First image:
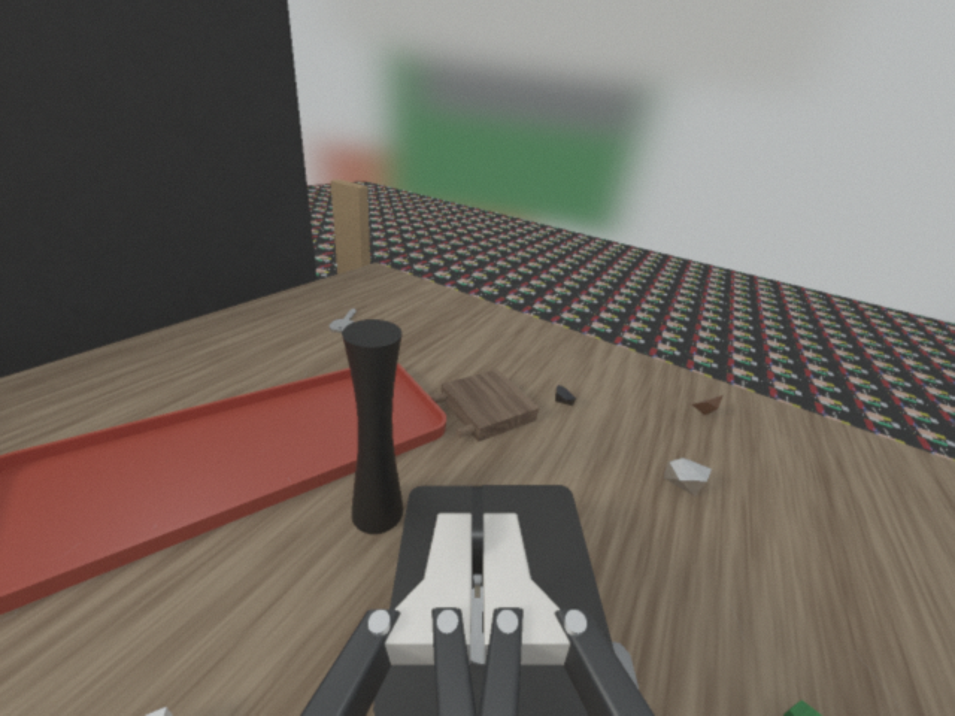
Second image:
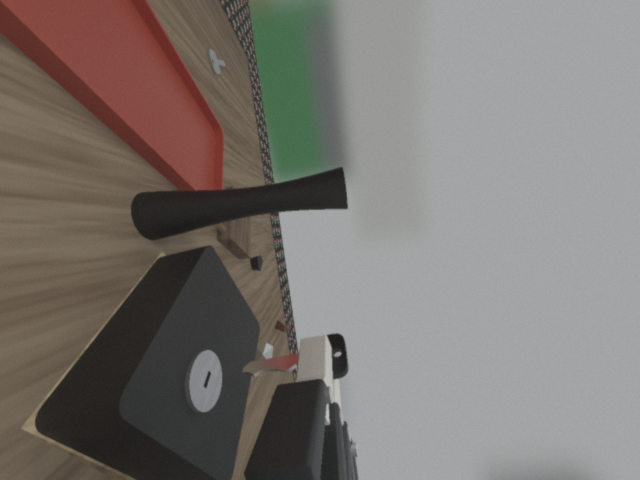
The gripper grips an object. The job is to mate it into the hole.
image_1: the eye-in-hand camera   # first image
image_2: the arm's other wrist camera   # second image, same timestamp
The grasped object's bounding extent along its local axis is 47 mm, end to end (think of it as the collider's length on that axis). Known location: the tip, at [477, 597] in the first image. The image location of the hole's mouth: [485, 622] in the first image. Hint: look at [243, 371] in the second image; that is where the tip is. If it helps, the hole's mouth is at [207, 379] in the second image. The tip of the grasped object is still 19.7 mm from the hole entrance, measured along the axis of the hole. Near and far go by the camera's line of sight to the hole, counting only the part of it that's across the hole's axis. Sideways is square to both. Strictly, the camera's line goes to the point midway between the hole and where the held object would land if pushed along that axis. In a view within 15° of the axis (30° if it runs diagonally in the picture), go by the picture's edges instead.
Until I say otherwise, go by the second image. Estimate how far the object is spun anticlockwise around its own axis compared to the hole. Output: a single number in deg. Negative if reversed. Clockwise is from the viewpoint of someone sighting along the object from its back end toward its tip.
-1

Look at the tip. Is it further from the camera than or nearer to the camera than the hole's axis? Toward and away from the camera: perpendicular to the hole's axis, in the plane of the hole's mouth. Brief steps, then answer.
The second image: tip at [243, 371], hole at [207, 379]
The first image: tip at [477, 597], hole at [485, 622]
Let g be the gap along the axis, d the offset away from the second image's camera, and s the offset downward in the second image
s ≈ -0.6 mm
In the second image it looks 14.9 mm out along the axis: 0.84 g + 0.54 d = 14.9
In the first image it looks -2.9 mm across the axis (right is positive): 0.81 d + 0.58 s = -2.9
Solving: g = 19.8 mm, d = -3.2 mm
Answer: nearer
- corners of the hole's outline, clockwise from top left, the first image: [481, 611], [489, 611], [489, 633], [482, 633]
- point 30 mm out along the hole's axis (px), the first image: [486, 576]
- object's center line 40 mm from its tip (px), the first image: [477, 522]
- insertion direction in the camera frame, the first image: [0.00, 0.85, 0.53]
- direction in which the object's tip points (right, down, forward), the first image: [0.00, 0.85, 0.53]
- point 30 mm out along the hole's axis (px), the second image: [268, 368]
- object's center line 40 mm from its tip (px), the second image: [330, 355]
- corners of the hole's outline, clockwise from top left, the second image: [208, 370], [211, 373], [206, 389], [203, 386]
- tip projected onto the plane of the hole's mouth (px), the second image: [203, 378]
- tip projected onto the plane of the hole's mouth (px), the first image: [477, 625]

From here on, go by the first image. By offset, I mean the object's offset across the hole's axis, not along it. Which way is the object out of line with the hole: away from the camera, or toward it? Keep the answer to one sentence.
It is out of line toward the camera.

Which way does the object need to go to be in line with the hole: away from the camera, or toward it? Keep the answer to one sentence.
It needs to go away from the camera.
